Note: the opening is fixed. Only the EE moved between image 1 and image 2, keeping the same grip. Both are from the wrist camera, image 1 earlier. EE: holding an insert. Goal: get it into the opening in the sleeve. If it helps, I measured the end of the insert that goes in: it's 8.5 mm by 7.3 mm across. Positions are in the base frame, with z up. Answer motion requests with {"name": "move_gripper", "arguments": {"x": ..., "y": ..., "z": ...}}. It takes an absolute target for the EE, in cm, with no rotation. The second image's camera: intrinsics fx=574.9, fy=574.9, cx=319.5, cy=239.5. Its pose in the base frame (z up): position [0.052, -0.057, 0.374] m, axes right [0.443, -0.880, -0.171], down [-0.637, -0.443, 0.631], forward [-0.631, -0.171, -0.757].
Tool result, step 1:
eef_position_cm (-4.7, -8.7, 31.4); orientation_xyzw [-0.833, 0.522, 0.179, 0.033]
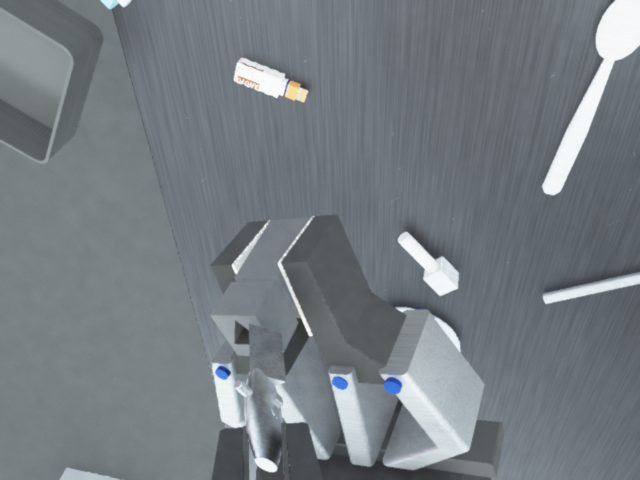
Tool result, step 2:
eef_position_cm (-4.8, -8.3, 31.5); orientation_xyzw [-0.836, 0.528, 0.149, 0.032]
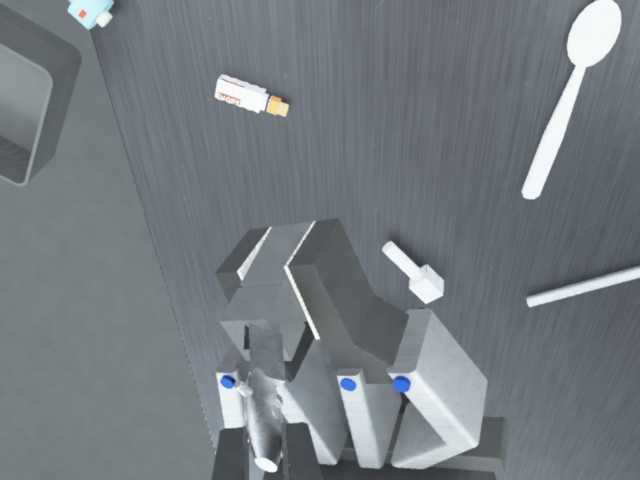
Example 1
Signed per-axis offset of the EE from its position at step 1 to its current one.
(-0.1, 0.4, 0.1)

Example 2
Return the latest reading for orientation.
[-0.836, 0.528, 0.149, 0.032]

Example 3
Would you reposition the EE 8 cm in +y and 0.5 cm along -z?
{"name": "move_gripper", "arguments": {"x": -4.8, "y": -0.3, "z": 31.0}}
